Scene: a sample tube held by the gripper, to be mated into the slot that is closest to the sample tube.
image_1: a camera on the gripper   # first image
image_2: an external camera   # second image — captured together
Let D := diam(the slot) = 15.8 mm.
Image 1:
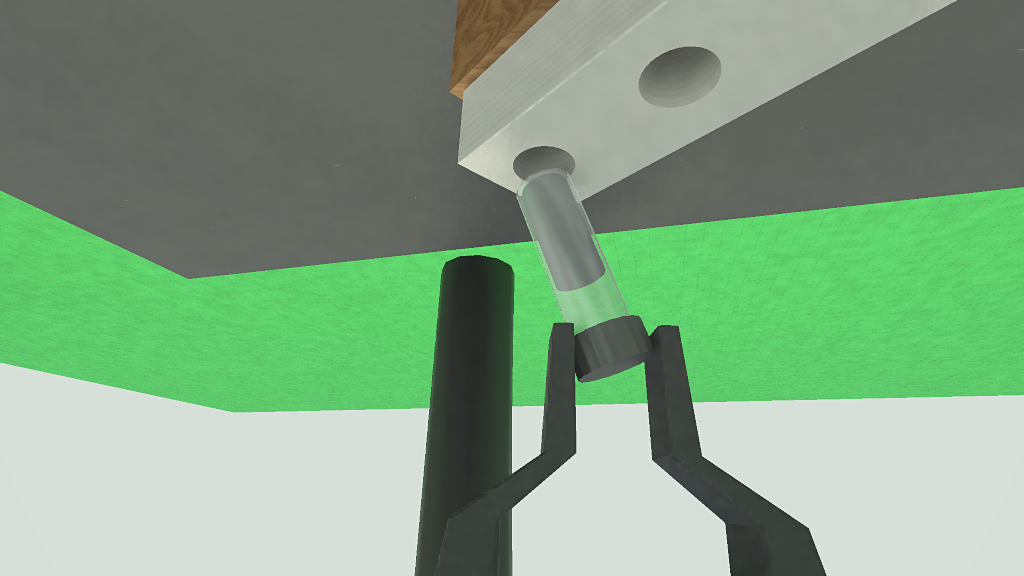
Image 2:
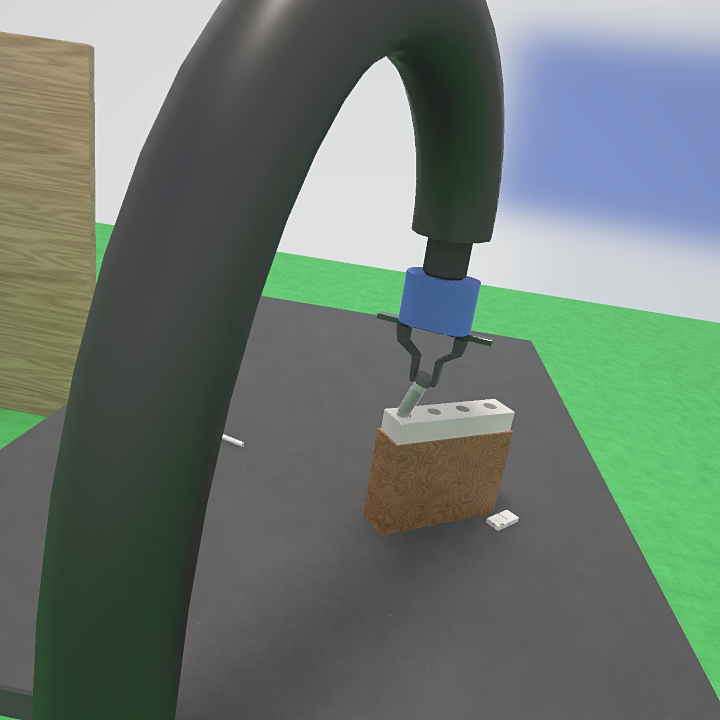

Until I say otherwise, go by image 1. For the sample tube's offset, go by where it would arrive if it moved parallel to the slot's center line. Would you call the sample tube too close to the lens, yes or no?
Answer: No
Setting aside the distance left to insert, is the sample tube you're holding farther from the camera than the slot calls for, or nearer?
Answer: Farther
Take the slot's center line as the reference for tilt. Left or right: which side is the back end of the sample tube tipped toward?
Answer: Right
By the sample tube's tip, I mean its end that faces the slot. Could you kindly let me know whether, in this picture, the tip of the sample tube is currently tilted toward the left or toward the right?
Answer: The tip is tilted toward the left.
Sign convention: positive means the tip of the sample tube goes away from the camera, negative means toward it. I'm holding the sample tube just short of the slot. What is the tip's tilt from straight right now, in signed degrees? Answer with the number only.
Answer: -2
